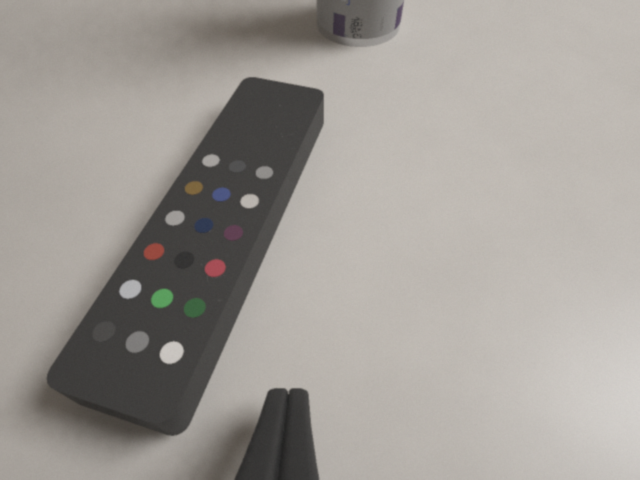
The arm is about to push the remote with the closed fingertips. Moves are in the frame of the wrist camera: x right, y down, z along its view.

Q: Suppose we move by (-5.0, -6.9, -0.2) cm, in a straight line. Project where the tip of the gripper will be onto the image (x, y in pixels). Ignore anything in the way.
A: (119, 166)

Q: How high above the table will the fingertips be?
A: 5.4 cm

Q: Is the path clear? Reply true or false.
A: true
